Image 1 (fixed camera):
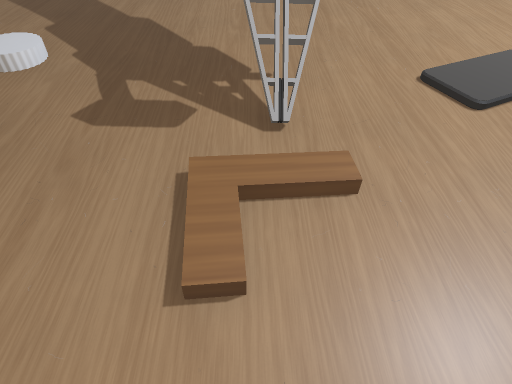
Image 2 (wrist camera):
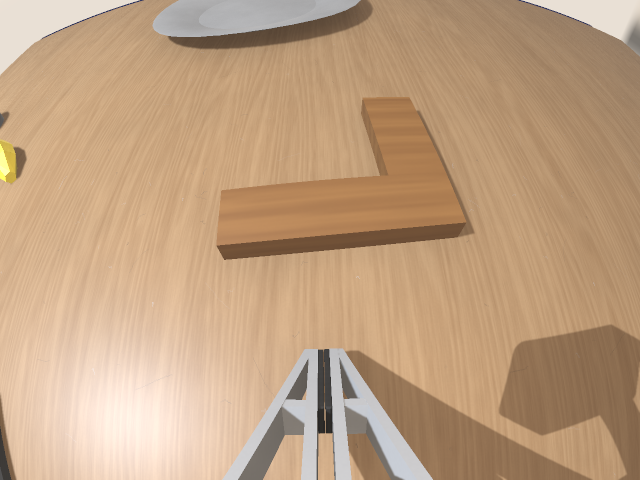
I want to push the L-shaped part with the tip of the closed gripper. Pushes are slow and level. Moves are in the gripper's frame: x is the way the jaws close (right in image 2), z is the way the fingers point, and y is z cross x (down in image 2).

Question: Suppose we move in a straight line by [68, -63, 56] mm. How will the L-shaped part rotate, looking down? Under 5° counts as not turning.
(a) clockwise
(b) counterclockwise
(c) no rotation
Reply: b
